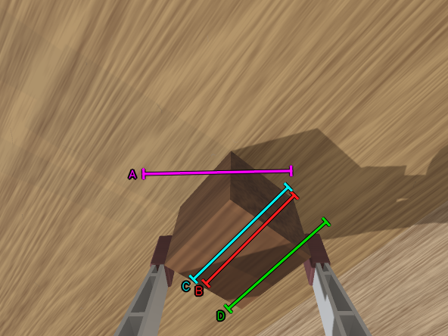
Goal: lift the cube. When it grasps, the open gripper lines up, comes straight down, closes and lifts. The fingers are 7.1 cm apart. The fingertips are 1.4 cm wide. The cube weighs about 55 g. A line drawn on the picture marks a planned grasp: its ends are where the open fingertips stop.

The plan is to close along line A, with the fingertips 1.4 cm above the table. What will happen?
It slips out as the fingers close.
